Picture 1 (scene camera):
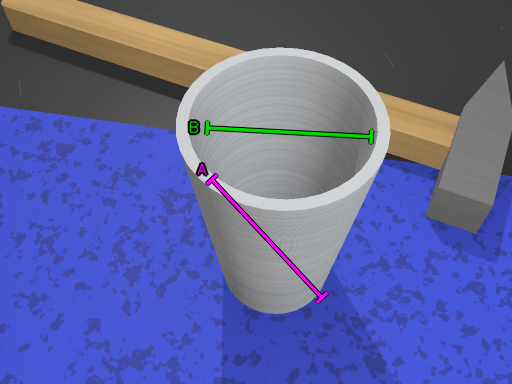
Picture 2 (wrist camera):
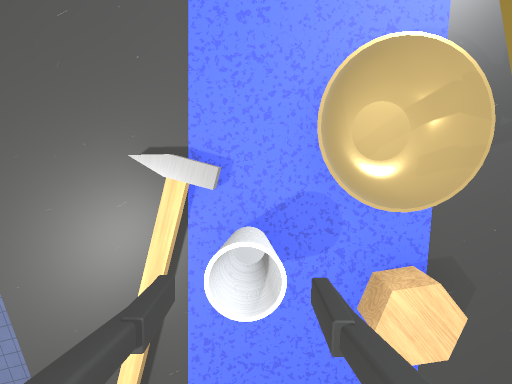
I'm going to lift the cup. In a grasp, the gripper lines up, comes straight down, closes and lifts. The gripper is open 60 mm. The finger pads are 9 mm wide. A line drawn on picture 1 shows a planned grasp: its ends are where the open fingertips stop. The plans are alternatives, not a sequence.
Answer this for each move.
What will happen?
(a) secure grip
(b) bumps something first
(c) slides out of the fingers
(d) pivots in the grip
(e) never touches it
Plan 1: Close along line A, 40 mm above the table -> b
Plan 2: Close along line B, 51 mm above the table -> c
